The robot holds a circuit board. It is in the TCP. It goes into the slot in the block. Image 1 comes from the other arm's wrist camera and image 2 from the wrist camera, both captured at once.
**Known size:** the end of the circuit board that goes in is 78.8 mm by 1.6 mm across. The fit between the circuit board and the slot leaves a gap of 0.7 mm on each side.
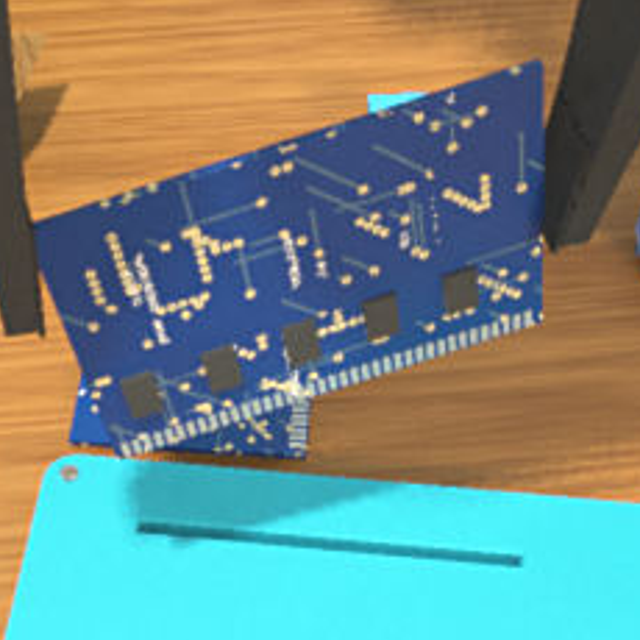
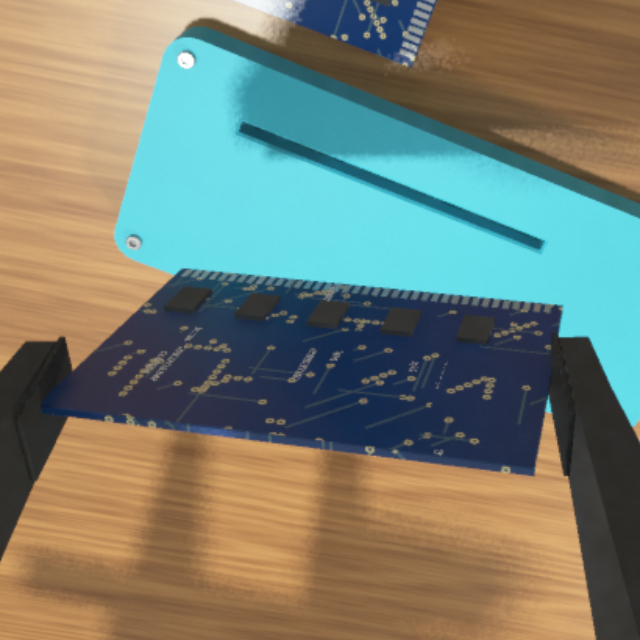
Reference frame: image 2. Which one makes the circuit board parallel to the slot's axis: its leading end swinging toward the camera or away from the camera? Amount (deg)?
Toward, 2°
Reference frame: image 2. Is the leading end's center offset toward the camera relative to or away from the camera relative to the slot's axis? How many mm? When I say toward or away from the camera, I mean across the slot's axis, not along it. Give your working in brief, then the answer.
Image 2: leading end at (366, 289), slot at (394, 188)
Image 1: leading end at (330, 388), slot at (327, 541)
Let g be the gap along the axis, d the offset away from image 2's camera, and s the offset to the right in image 2
s ≈ -1.3 mm
In image 2 it looks 20.9 mm out along the axis: 0.41 g + 0.91 d + 0.01 s = 20.9
In image 1 it looks 27.0 mm out along the axis: 0.56 g - 0.82 d + 0.11 s = 27.0
Solving: g = 49.5 mm, d = 0.7 mm
Final answer: Away, 0.7 mm
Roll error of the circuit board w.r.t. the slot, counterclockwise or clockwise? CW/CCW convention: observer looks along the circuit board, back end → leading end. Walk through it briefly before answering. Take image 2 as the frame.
Across its leading end, its midline runs from (190, 271) to (554, 307)
Matched to the slot, that would run from (197, 209) to (535, 369)
So it's rolled about 22° counterclockwise
Final answer: Counterclockwise
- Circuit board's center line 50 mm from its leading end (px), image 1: (286, 162)
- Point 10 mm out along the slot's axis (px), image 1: (329, 514)
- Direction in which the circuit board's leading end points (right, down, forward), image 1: [0.16, 0.53, 0.83]
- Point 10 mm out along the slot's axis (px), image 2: (391, 205)
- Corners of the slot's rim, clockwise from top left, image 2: (243, 122), (543, 241), (538, 250), (239, 133)
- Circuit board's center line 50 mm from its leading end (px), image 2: (281, 427)
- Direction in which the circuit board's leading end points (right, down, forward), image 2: [0.19, -0.40, 0.89]
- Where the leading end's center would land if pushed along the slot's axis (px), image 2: (389, 189)
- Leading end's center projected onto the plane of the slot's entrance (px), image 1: (321, 544)
